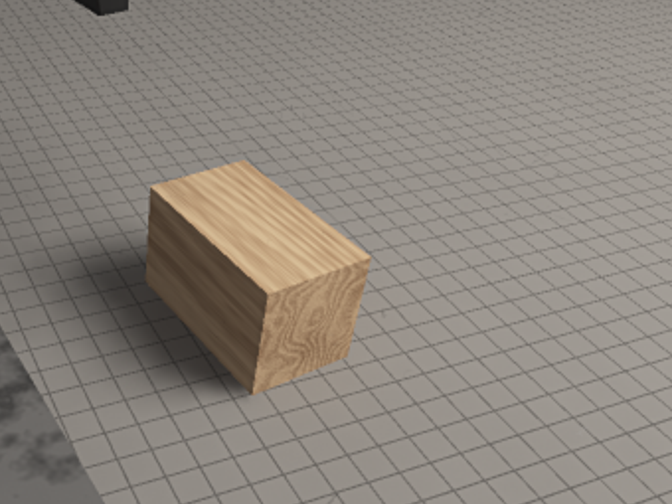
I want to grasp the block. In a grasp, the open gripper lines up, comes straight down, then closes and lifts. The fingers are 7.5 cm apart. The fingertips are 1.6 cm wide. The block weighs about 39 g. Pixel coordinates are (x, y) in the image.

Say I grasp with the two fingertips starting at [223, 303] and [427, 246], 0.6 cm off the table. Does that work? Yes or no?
No
